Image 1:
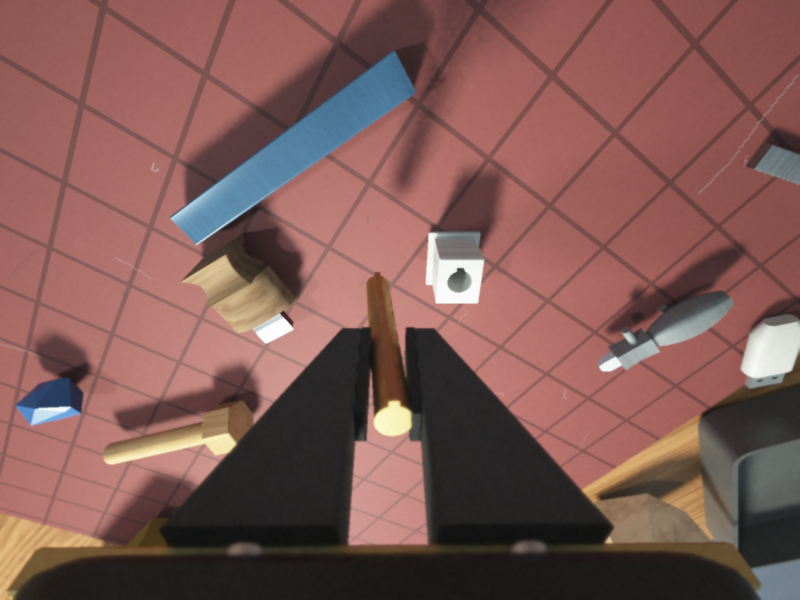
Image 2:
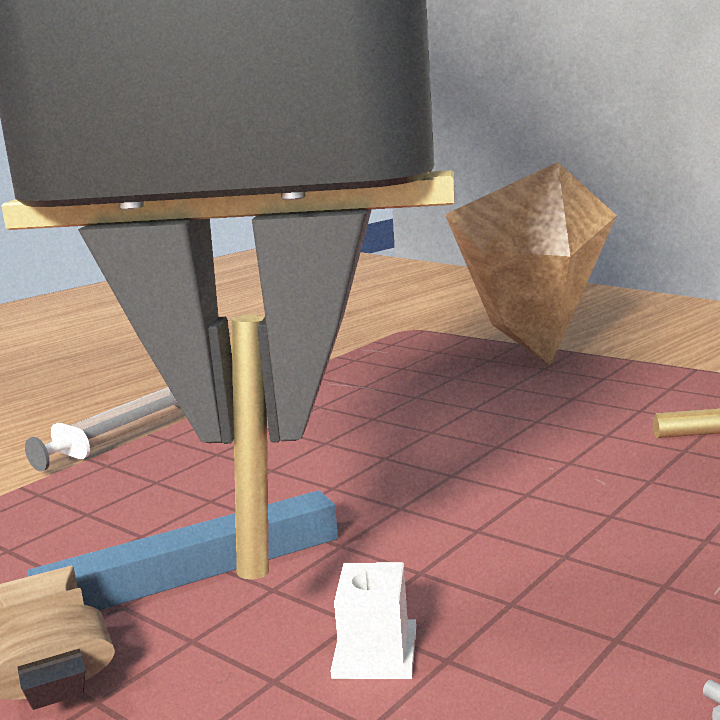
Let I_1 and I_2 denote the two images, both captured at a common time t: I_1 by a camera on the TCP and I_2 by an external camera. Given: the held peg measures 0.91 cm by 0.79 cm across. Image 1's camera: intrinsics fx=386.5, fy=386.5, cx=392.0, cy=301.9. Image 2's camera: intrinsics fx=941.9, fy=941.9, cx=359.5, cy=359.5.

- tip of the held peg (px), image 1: (377, 285)
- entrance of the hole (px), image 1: (459, 282)
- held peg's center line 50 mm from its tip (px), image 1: (388, 378)
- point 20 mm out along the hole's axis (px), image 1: (469, 313)
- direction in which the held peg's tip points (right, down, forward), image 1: [-0.09, -0.47, 0.88]
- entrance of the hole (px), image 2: (370, 580)
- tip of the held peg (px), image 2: (252, 571)
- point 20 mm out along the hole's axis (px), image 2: (364, 505)
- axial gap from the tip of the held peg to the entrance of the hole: 2.6 mm
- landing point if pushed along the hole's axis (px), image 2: (253, 581)
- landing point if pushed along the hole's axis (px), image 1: (377, 282)

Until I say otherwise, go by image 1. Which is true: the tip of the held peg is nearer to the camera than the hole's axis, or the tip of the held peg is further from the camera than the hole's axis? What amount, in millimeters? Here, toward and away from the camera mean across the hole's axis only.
nearer, 4.7 mm
